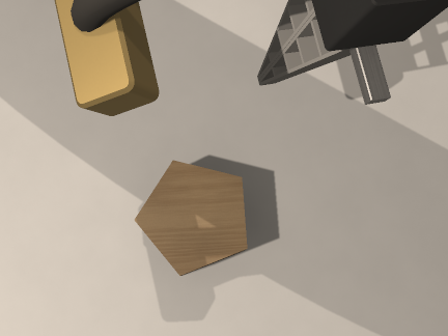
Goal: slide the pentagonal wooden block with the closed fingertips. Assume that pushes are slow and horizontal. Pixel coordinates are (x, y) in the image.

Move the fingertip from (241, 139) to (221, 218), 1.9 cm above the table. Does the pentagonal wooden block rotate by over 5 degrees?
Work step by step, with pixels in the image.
In the image, it goes mostly down.
The center of mass is at (196, 218).
The push's line passes right of the center of mass.
Pushing down, right of the center of mass, turns it clockwise.
Answer: Yes.
